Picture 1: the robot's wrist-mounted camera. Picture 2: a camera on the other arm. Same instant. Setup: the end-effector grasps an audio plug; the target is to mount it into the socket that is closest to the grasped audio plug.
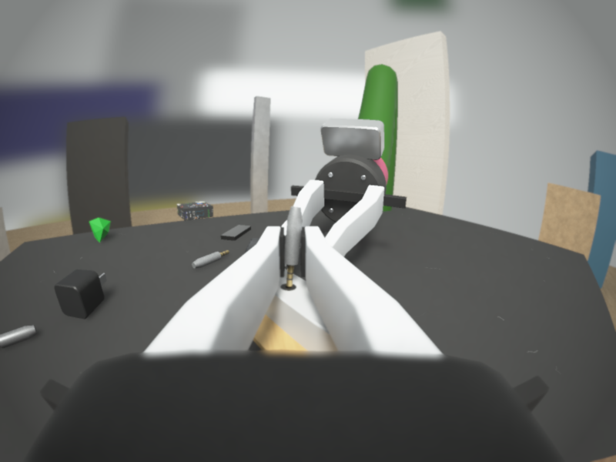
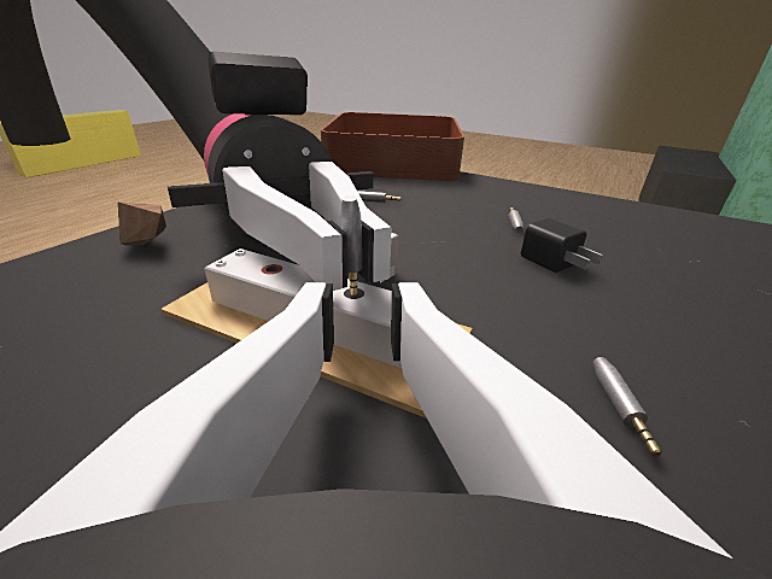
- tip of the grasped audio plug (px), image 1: (289, 286)
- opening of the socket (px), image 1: (288, 287)
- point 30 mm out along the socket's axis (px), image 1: (289, 235)
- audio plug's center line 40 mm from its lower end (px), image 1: (295, 215)
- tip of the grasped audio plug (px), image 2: (354, 293)
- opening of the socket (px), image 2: (354, 293)
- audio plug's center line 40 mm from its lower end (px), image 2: (350, 209)
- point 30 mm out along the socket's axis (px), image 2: (353, 229)
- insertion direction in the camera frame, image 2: [-0.03, 0.85, 0.53]
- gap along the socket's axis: 0 mm
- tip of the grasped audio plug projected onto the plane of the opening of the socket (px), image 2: (354, 294)
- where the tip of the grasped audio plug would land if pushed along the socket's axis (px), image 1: (289, 286)
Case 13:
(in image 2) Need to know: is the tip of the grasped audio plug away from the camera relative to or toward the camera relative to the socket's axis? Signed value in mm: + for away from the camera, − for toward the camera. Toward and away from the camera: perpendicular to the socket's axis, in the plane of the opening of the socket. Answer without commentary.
-1
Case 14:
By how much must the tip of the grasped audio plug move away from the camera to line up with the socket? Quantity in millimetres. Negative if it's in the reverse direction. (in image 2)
+1
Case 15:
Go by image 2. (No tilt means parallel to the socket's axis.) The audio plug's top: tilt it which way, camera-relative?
Away from the camera.
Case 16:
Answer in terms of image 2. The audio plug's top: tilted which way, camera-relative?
Toward the camera.
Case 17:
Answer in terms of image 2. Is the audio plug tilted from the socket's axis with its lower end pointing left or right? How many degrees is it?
right, 1°
